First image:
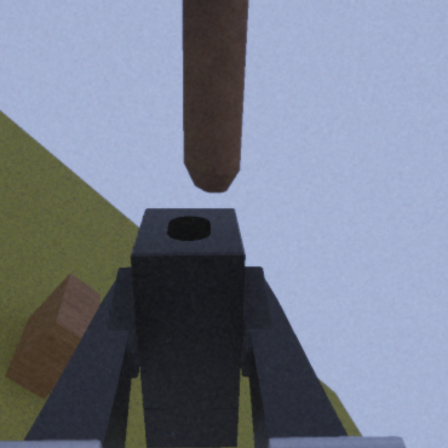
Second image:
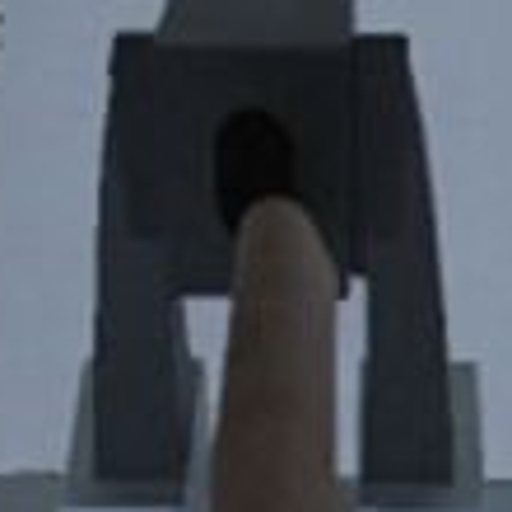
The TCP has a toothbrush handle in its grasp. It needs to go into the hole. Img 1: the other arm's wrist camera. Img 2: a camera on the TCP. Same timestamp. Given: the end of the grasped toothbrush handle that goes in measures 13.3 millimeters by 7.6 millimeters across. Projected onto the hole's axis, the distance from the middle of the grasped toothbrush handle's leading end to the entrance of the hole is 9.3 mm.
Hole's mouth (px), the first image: (189, 227)
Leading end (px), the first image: (210, 187)
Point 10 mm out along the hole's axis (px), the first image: (188, 178)
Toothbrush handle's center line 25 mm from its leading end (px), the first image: (213, 32)
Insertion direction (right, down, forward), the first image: [0.00, 0.88, 0.47]
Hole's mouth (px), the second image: (254, 178)
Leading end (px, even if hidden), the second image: (290, 247)
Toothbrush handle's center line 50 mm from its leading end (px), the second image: (276, 470)
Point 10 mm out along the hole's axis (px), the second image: (249, 211)
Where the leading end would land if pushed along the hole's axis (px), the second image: (294, 216)
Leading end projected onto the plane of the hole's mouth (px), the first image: (210, 234)
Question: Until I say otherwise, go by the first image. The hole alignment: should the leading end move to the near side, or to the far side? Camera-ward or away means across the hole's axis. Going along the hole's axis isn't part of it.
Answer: Far side
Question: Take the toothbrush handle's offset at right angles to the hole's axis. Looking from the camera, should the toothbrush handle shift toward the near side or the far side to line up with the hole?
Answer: Far side
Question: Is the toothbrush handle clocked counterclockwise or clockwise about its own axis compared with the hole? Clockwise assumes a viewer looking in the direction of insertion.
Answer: Counterclockwise
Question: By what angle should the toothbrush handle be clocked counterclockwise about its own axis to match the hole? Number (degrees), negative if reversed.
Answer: -26
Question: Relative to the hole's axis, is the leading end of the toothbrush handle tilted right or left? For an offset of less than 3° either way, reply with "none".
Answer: none
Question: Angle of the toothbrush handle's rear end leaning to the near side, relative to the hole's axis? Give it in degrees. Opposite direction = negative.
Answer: 1
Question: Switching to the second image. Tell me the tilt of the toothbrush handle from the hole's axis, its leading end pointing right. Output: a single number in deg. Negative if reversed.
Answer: -1
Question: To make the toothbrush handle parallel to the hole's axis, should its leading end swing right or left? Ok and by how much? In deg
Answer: Right, 1°
